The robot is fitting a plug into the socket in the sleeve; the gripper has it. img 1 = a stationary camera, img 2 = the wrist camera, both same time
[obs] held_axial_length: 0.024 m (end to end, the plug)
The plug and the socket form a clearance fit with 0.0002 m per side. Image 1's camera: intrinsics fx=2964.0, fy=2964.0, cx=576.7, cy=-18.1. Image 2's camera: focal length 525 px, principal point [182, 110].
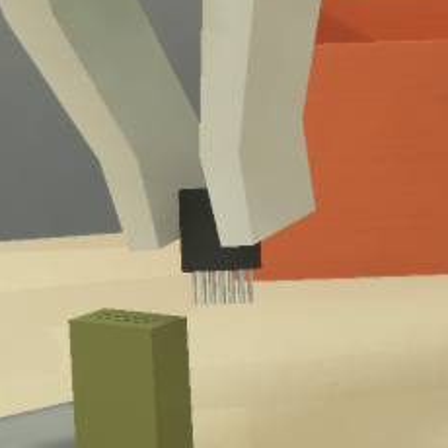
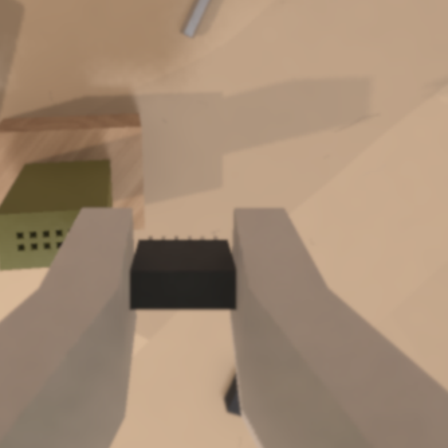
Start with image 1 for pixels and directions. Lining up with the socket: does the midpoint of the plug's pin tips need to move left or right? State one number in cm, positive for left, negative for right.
1.97

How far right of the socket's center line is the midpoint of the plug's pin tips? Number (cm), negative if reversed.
1.97

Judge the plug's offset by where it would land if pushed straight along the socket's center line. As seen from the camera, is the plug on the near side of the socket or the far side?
near

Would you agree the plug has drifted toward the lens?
Yes

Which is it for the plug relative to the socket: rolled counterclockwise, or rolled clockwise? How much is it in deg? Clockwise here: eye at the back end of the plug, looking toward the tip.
Clockwise, 1°

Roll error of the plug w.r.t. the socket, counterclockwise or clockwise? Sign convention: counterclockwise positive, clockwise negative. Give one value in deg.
-1

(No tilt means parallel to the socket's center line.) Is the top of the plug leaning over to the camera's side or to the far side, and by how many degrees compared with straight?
To the far side, 11 degrees.

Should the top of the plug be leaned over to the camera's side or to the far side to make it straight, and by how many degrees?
To the camera's side, 11 degrees.
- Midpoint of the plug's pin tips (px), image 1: [222, 303]
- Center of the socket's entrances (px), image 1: [127, 318]
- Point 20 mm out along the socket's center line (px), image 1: [122, 224]
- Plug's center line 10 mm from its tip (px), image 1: [220, 255]
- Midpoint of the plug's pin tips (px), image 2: [183, 244]
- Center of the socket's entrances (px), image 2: [53, 239]
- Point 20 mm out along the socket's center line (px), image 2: [37, 293]
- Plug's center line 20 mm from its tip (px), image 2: [183, 281]
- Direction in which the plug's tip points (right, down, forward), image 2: [0.00, -0.04, 1.00]
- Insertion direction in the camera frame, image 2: [-0.11, -0.20, 0.97]
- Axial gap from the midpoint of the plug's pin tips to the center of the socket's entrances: 0.53 cm
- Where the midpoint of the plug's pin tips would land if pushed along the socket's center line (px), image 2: [180, 232]
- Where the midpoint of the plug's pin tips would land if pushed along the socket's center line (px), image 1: [224, 329]

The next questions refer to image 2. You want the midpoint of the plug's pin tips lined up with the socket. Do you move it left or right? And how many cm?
Left, 2.56 cm

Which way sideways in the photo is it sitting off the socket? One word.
right
